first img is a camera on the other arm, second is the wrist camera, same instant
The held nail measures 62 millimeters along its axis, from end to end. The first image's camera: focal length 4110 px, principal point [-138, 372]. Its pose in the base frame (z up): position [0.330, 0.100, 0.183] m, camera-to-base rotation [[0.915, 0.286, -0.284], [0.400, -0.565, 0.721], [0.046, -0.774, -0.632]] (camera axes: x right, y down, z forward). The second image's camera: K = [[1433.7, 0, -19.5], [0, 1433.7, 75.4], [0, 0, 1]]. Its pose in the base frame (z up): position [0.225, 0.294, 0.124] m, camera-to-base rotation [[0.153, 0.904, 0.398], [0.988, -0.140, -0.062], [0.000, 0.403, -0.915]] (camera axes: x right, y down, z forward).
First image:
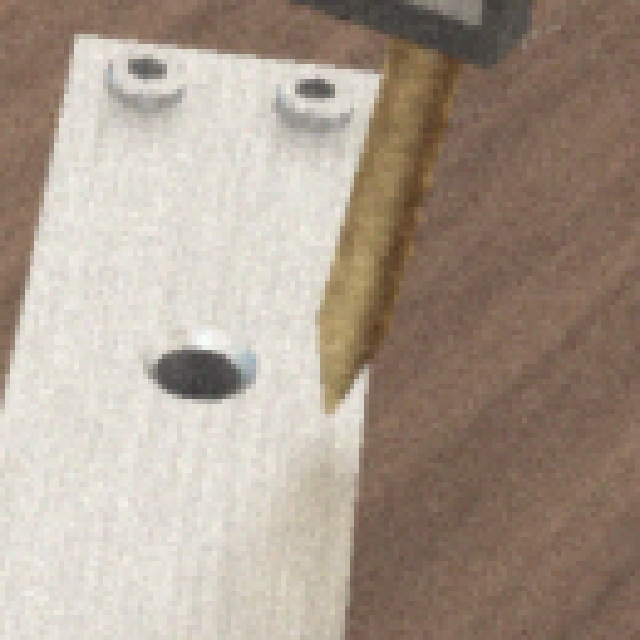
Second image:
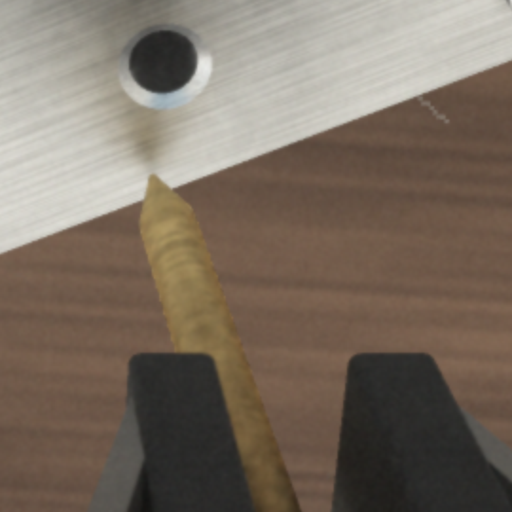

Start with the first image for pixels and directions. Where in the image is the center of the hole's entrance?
[199, 363]

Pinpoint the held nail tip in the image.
[328, 411]

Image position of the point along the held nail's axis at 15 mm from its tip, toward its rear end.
[380, 223]

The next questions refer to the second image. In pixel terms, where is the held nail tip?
[152, 177]

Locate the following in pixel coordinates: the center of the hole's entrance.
[164, 67]

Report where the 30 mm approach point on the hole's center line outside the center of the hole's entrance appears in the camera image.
[220, 255]

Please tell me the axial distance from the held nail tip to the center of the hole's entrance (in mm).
1.1

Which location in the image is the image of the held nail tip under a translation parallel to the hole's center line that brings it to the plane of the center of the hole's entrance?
[151, 171]

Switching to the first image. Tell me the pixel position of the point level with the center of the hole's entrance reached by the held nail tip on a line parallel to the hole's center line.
[326, 424]

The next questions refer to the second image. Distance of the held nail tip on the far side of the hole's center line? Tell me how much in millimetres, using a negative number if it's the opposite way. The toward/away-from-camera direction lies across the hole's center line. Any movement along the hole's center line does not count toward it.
9.1

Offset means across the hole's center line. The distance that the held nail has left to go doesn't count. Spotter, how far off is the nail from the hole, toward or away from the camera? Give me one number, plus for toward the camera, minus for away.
-9.1 mm

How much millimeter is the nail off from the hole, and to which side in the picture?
3.3 mm to the left

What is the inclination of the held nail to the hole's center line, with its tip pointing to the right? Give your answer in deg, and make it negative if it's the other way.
-3

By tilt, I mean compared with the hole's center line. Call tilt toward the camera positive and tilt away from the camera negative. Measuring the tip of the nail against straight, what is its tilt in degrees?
+5°

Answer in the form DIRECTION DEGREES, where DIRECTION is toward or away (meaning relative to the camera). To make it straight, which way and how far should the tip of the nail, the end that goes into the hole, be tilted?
away 5

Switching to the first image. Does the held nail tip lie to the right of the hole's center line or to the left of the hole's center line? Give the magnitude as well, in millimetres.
8.6 mm right

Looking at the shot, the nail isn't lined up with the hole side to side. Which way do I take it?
Left

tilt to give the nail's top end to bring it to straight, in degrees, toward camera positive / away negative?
+2°

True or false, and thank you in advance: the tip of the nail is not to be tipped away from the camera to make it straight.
False
